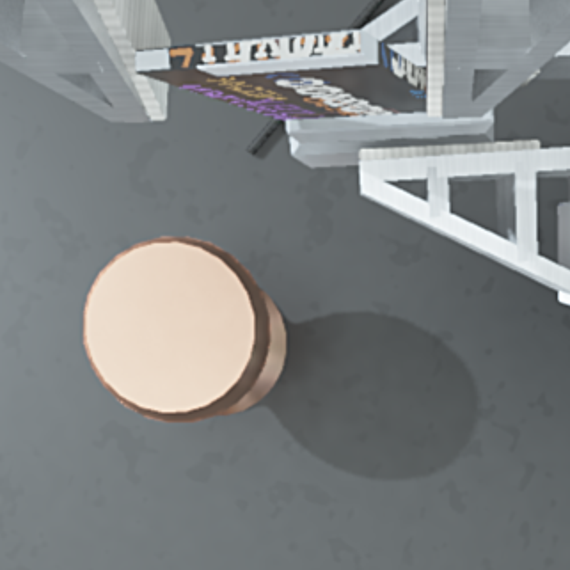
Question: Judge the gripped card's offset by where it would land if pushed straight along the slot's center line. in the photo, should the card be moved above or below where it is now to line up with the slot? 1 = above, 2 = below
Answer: 1

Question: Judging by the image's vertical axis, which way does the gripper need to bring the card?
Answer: Up

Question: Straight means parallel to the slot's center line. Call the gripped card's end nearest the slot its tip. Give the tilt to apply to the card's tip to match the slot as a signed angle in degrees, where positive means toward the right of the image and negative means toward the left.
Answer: -19°

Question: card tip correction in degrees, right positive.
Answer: -19

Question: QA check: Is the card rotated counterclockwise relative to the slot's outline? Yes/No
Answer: No

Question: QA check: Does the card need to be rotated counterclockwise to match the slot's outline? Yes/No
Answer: Yes

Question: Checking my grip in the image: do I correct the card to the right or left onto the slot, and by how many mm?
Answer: Right, 3 mm
